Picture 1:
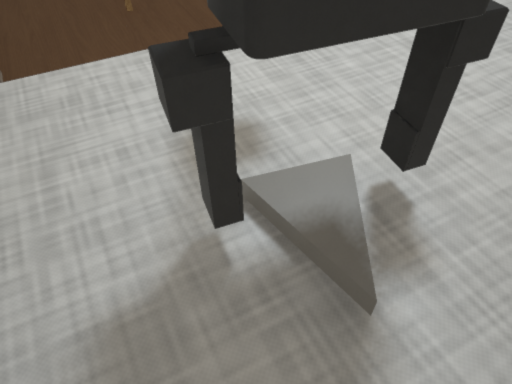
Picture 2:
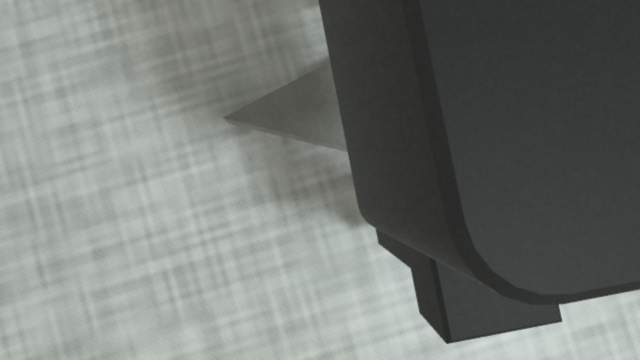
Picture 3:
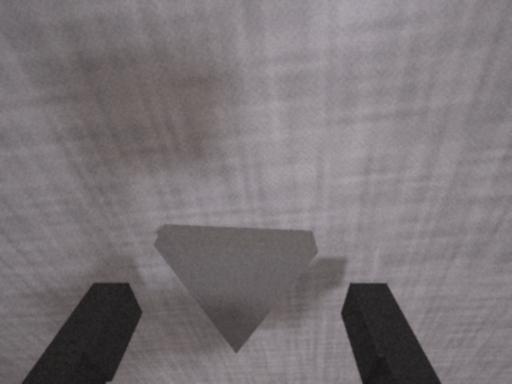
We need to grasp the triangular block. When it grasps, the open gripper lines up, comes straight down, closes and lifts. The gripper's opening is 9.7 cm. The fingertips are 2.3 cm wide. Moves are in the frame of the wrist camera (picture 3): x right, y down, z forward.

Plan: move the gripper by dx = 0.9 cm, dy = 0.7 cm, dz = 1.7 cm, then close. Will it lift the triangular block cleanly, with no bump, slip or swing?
Yes.
